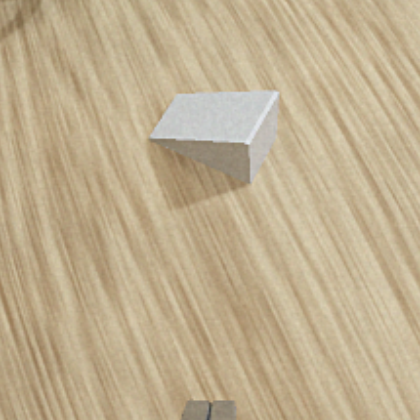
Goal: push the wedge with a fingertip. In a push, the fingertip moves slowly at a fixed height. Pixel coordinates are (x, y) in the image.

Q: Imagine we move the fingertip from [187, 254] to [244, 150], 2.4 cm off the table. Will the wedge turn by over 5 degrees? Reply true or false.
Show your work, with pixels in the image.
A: In the image, it goes mostly up.
The center of mass is at [225, 130]. Projected to the push's height, it's at [224, 121].
The push's line passes right of the center of mass.
Pushing up, right of the center of mass, turns it counterclockwise.
Answer: true
